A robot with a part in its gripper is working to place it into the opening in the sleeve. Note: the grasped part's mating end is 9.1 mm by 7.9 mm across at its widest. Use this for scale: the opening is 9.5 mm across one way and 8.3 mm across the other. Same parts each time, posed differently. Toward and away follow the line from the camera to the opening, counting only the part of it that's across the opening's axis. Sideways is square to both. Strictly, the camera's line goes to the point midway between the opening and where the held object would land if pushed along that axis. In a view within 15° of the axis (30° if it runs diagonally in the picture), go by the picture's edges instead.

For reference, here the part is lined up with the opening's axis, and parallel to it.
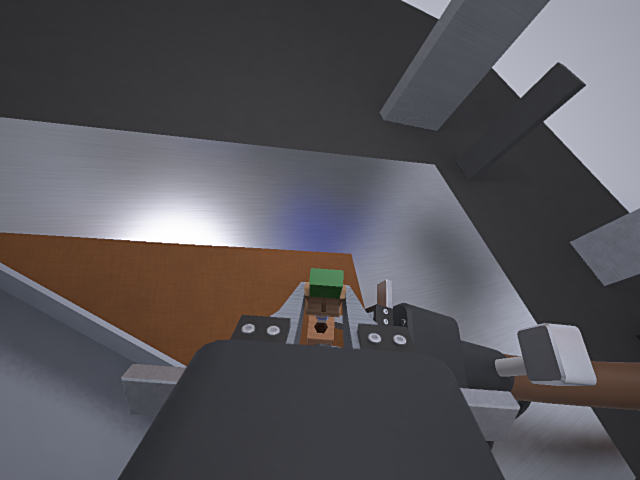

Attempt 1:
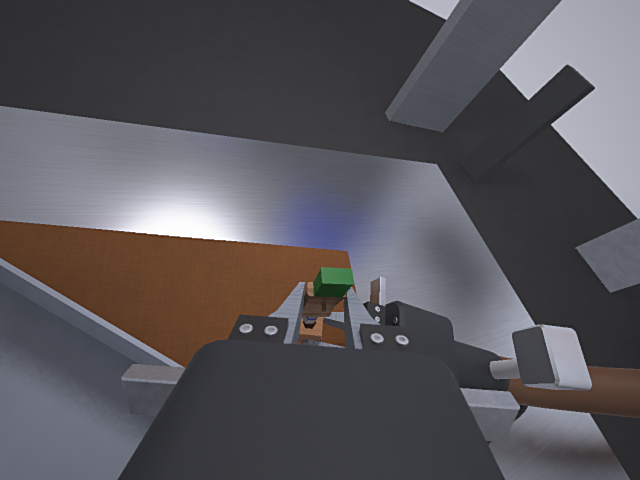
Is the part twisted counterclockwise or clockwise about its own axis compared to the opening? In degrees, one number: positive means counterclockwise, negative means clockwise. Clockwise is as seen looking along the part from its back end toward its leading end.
9.0
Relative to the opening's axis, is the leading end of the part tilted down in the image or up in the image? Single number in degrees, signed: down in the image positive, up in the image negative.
1.9
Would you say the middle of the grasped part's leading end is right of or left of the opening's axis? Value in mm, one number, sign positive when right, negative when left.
-0.4
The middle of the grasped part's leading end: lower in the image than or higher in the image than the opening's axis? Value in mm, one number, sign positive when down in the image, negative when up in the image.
2.7
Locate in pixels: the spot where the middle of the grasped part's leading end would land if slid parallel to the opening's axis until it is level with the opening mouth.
(308, 326)
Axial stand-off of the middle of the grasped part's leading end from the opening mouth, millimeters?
Can't tell exactly when looking along the axis: roughly 8 to 29 mm. A look from the side would help.

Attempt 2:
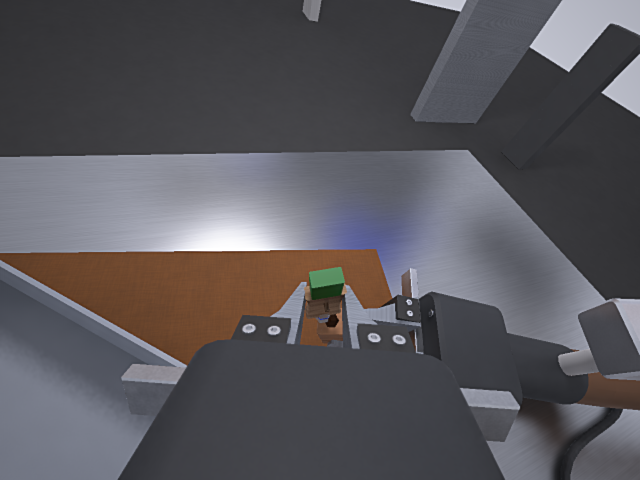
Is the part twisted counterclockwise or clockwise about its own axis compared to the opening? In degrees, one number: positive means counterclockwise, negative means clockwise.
14.7
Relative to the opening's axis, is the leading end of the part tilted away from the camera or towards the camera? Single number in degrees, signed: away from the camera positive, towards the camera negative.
7.2
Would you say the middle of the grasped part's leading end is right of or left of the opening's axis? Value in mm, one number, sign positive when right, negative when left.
-4.2
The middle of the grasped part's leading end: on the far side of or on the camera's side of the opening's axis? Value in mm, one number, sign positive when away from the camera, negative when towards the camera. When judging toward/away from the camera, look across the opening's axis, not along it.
2.6
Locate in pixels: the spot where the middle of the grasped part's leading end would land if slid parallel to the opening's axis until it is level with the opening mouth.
(323, 319)
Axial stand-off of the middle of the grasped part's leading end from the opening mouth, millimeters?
5.4 mm

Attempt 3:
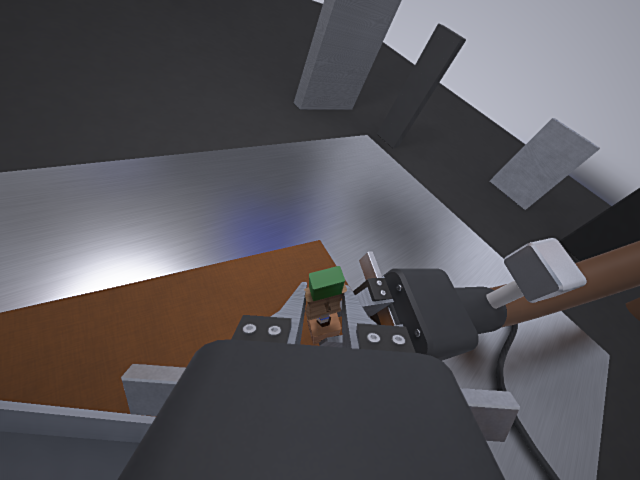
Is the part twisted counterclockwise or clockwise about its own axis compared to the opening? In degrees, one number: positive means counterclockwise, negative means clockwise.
0.7
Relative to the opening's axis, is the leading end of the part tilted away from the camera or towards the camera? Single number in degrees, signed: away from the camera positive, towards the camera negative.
0.0
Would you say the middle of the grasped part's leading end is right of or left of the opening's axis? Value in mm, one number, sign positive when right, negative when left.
-1.1
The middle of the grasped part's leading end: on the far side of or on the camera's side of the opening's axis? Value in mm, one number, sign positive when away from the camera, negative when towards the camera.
0.8
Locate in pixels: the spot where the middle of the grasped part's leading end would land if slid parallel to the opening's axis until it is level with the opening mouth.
(322, 318)
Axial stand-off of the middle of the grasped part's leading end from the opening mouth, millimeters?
2.7 mm

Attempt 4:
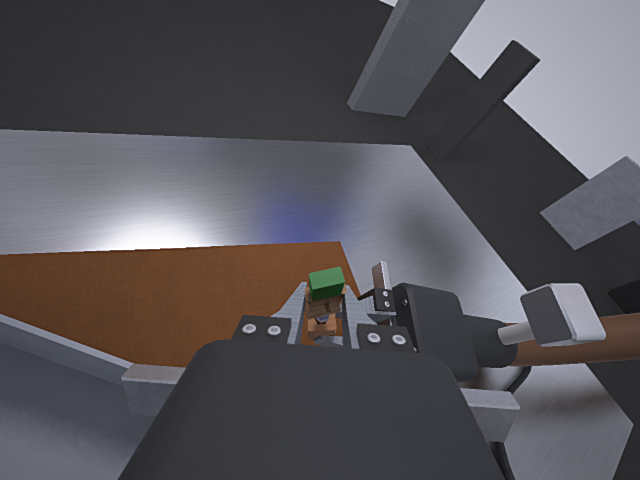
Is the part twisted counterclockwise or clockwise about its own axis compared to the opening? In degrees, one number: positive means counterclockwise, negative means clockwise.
10.5
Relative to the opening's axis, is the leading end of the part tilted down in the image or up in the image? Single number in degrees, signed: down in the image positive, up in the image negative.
0.0
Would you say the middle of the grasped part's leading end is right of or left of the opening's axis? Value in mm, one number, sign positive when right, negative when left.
0.4
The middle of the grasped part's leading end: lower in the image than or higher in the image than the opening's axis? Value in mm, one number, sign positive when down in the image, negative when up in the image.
1.4
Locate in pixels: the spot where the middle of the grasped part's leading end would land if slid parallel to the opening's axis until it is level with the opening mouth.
(321, 319)
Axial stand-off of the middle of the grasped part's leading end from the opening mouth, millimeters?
7.3 mm

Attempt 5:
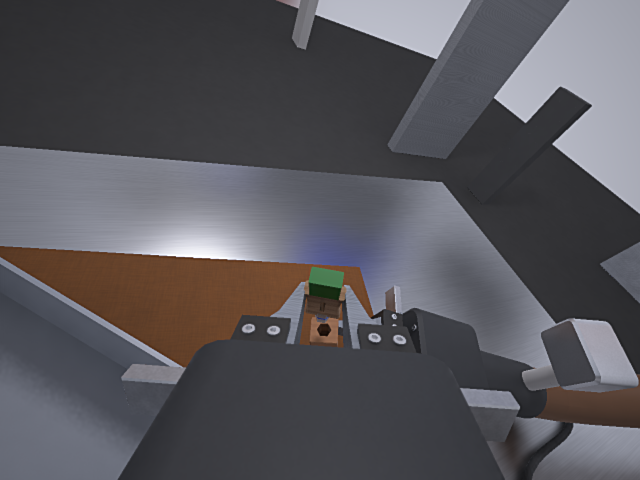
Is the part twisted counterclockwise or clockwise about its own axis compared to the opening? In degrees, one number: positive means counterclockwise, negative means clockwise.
-6.4
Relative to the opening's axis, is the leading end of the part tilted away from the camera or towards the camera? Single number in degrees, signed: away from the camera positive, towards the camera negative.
7.3
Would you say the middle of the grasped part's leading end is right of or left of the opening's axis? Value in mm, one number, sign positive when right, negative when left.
-0.5
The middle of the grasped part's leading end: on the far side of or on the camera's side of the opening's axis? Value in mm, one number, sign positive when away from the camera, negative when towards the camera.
2.1
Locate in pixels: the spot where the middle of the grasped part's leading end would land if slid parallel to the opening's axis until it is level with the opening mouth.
(323, 326)
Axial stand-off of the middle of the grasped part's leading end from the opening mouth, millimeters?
15.9 mm

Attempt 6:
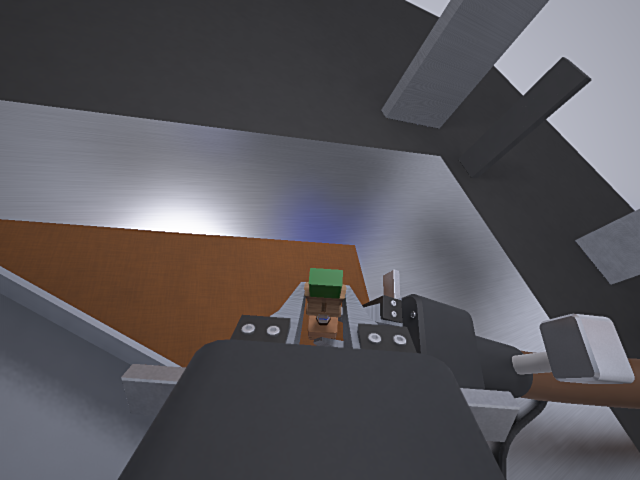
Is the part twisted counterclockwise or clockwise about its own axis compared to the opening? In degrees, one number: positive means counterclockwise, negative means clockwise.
0.0
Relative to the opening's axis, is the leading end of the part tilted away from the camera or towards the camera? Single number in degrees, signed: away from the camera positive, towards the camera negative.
-0.1
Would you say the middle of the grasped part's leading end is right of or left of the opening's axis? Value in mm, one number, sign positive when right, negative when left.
-0.1
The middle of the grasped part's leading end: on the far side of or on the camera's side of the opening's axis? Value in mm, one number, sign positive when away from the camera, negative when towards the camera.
0.0
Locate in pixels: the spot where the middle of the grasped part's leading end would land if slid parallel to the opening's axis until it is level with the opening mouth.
(323, 318)
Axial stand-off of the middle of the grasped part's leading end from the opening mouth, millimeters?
3.2 mm

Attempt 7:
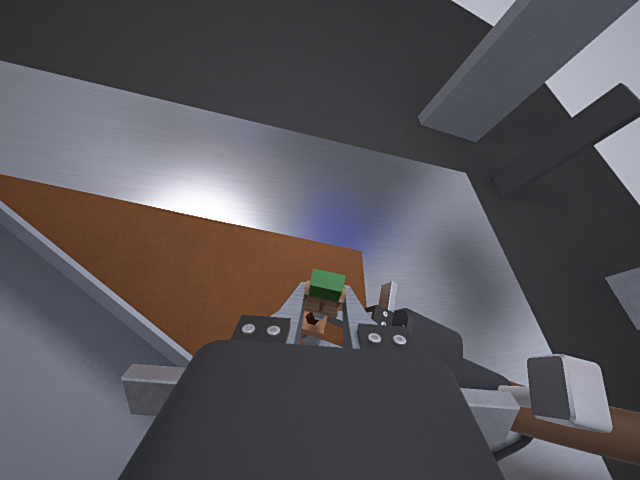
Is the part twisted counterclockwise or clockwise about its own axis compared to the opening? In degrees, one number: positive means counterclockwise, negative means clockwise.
1.3
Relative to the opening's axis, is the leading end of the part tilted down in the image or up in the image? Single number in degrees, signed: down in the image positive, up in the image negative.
-1.9
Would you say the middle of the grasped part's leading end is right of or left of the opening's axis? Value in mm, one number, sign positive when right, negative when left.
4.2
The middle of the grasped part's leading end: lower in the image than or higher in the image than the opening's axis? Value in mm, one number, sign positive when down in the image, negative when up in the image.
0.7
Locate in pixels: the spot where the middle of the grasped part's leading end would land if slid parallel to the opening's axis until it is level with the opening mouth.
(319, 319)
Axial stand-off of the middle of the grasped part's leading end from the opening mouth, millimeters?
Can't tell exactly when looking along the axis: roughly 0 to 20 mm. A look from the side would help.
